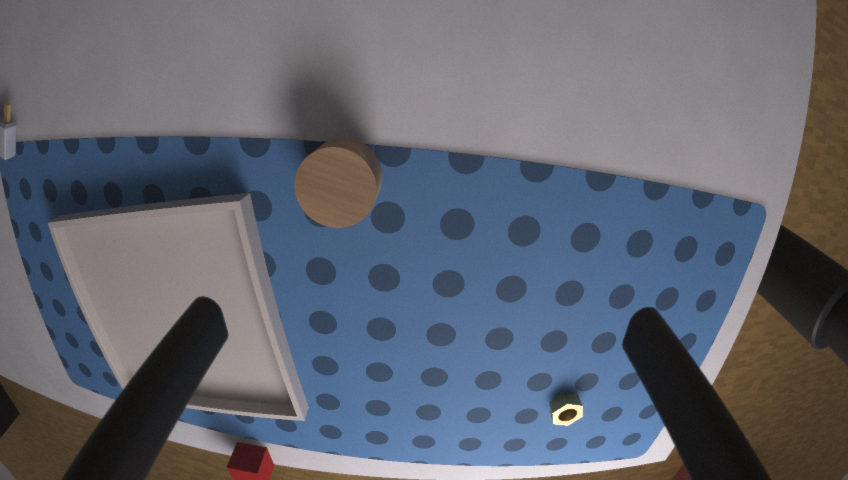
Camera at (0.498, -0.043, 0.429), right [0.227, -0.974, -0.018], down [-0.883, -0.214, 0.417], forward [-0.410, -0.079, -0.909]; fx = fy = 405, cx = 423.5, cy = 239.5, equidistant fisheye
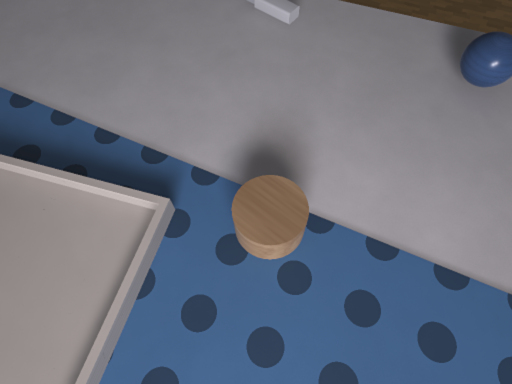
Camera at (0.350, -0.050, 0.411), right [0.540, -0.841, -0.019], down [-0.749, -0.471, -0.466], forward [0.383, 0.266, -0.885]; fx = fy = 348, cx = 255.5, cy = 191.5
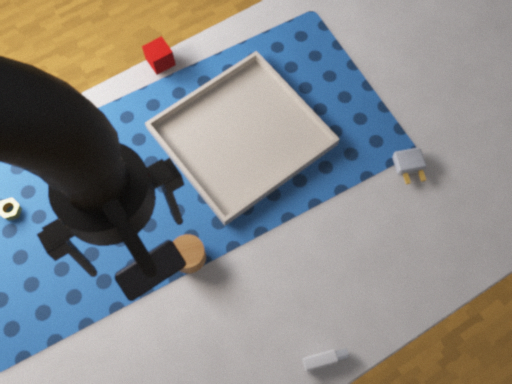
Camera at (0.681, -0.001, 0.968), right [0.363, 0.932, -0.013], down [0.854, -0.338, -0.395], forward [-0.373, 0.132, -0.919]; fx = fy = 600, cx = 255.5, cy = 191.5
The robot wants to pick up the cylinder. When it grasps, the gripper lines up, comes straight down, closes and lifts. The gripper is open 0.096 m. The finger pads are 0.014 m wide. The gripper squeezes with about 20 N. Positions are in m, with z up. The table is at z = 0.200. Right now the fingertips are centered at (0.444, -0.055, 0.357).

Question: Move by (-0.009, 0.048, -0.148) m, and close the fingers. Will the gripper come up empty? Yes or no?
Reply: No
